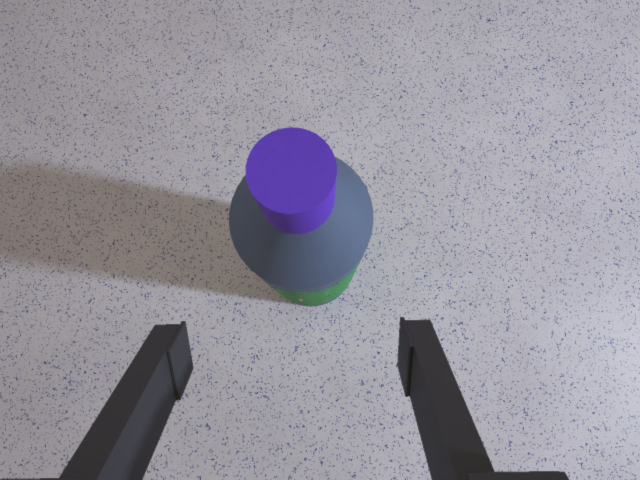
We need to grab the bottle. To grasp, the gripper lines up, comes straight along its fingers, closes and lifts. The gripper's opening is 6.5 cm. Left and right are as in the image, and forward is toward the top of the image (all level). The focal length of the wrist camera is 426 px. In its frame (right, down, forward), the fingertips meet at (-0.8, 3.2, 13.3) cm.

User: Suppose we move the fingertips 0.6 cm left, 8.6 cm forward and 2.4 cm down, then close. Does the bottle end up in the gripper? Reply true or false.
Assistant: true

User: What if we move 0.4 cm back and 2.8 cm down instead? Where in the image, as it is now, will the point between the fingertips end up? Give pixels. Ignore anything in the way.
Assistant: (299, 350)

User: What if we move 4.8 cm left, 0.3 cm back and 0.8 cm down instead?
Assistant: (150, 353)

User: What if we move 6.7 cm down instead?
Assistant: (304, 339)

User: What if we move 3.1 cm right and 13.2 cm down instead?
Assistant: (359, 337)

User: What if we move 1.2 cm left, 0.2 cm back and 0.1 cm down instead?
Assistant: (257, 350)

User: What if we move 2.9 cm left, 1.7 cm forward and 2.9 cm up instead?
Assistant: (173, 276)

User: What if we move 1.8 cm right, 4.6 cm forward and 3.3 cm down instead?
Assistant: (345, 225)

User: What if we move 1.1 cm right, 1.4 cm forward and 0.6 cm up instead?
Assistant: (329, 296)
